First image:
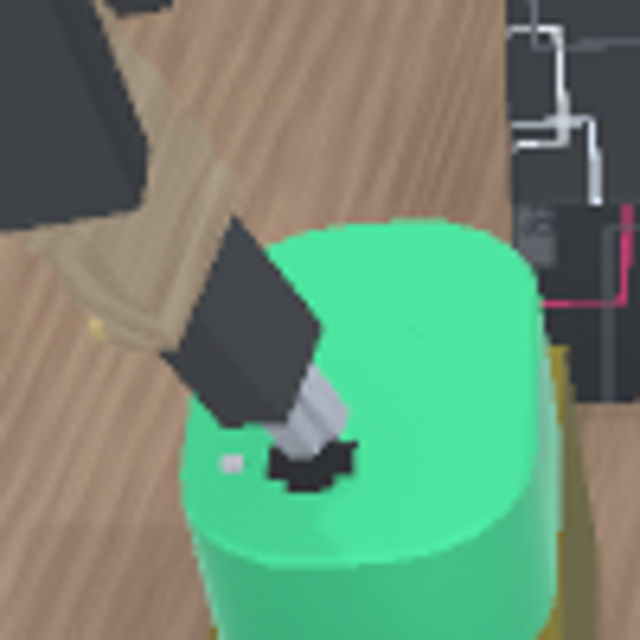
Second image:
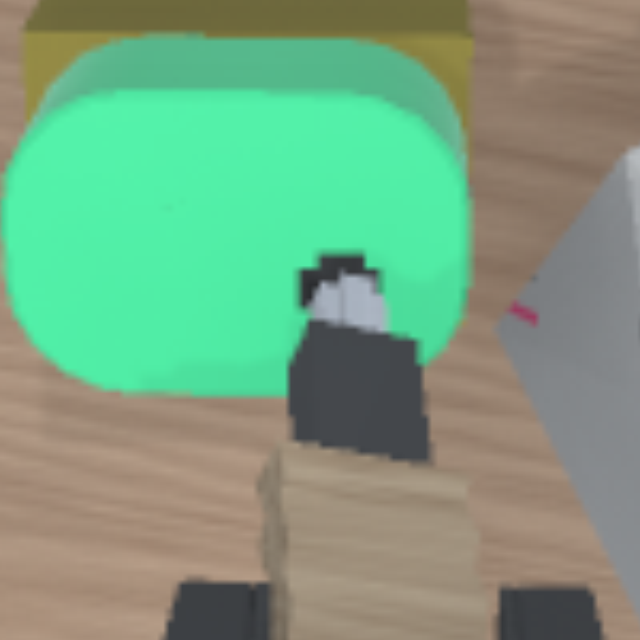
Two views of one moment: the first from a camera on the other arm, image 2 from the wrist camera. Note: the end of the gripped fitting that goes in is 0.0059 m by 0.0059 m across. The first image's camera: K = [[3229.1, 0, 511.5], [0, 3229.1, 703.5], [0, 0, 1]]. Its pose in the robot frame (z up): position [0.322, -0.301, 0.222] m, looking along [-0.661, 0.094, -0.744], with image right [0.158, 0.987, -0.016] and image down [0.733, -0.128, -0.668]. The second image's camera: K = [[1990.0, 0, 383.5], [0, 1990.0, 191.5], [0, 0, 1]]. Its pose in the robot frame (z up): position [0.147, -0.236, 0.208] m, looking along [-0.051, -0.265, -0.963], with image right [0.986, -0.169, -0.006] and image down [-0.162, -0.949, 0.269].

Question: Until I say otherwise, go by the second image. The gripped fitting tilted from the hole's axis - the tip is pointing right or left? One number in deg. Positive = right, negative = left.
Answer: -6
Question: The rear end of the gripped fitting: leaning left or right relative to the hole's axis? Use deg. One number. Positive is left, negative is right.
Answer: -6
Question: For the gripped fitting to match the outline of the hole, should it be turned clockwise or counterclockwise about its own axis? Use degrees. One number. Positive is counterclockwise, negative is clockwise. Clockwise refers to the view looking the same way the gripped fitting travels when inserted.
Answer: +18
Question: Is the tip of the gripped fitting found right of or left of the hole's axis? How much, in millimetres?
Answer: Right, 0.7 mm
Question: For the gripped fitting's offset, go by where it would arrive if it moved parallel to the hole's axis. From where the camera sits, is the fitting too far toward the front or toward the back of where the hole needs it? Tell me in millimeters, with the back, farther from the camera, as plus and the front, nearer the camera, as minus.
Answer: -1.1 mm
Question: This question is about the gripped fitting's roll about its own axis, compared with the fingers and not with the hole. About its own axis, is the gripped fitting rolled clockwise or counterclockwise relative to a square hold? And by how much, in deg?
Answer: Clockwise, 19 degrees
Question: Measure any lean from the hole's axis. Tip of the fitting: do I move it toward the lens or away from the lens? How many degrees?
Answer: Away from the lens, 20°
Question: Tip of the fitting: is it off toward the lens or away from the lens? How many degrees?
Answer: Toward the lens, 20°
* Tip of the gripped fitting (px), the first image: (315, 427)
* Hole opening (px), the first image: (311, 460)
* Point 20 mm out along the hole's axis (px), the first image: (269, 270)
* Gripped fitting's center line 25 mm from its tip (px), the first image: (148, 225)
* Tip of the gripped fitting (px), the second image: (347, 298)
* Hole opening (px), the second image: (339, 290)
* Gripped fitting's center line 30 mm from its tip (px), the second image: (372, 579)
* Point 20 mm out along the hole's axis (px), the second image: (332, 393)
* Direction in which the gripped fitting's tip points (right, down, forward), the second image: [-0.08, -0.66, 0.75]
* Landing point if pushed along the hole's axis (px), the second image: (348, 279)
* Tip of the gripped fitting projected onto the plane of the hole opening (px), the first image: (323, 466)
